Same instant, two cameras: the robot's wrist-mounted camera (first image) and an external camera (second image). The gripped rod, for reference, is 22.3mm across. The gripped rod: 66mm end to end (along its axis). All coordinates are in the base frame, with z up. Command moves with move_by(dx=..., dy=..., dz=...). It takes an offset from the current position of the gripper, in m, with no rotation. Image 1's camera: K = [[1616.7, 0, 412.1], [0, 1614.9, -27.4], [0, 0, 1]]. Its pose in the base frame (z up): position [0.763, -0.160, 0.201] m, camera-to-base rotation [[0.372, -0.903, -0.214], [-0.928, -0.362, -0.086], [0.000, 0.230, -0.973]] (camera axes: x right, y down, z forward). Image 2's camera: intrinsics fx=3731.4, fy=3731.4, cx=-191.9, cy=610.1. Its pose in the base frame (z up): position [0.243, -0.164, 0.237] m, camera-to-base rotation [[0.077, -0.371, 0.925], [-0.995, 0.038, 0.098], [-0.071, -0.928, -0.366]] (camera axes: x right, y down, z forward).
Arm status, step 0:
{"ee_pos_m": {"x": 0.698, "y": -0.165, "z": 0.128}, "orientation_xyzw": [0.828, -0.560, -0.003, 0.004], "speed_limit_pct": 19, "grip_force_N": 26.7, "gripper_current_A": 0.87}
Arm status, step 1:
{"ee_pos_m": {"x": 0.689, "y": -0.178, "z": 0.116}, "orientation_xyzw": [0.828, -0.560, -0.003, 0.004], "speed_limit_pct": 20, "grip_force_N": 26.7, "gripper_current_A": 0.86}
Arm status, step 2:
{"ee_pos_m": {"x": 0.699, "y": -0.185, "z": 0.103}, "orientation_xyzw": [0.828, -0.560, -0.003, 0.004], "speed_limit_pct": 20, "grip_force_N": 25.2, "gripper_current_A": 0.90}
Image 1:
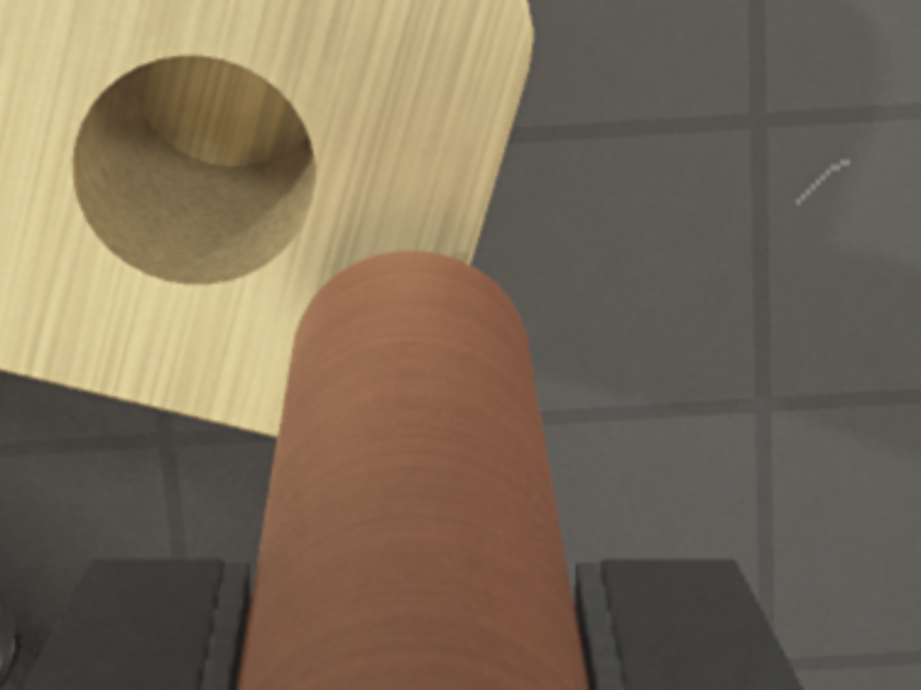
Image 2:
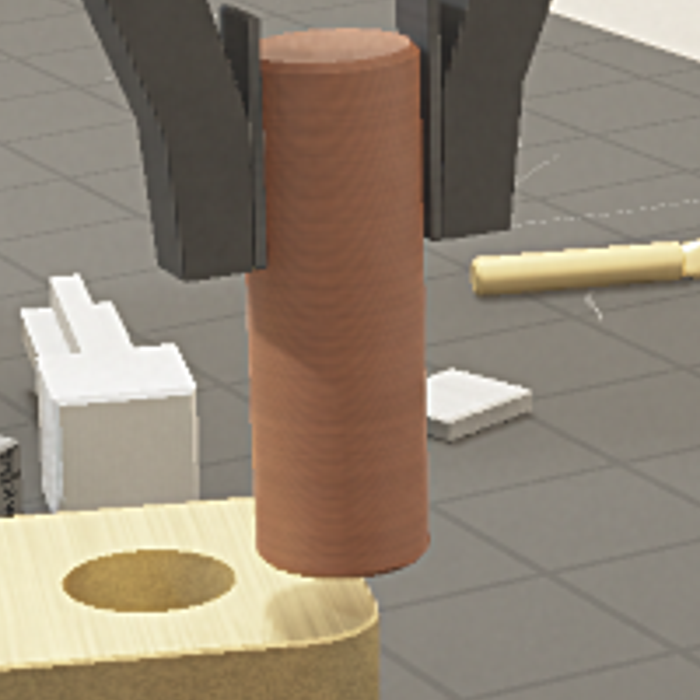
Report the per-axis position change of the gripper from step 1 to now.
{"x": 0.010, "y": -0.007, "z": -0.013}

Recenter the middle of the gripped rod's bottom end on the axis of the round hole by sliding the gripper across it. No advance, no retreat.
move_by(dx=0.008, dy=0.025, dz=0.000)

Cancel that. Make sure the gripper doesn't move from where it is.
move_by(dx=0.000, dy=0.000, dz=0.000)
